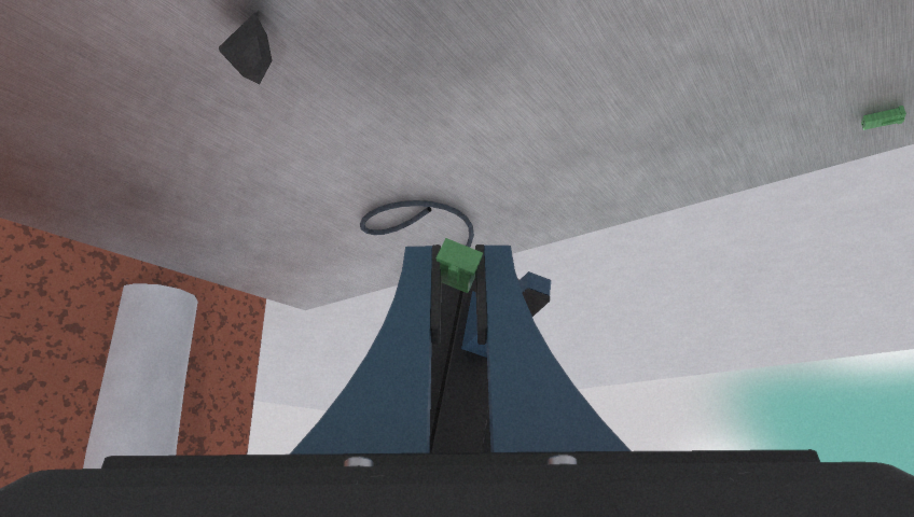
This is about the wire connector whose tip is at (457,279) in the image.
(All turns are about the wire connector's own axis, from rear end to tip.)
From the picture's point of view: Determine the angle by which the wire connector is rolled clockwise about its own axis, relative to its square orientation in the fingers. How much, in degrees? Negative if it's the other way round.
23.5

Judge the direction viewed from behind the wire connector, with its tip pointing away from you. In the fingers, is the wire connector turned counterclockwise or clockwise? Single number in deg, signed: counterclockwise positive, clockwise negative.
-23.5
